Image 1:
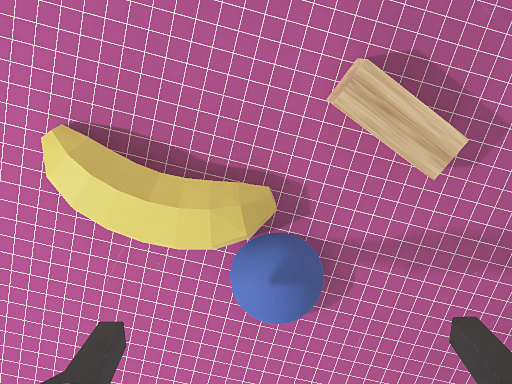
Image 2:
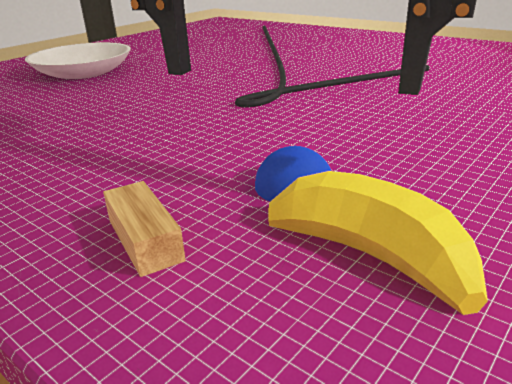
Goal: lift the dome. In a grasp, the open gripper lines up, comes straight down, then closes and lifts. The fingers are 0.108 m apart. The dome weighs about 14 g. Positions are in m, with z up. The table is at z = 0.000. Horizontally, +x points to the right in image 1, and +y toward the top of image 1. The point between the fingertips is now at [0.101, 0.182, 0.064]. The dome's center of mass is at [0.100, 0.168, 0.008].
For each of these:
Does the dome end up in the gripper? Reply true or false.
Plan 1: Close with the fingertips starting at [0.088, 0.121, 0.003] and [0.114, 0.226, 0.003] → true
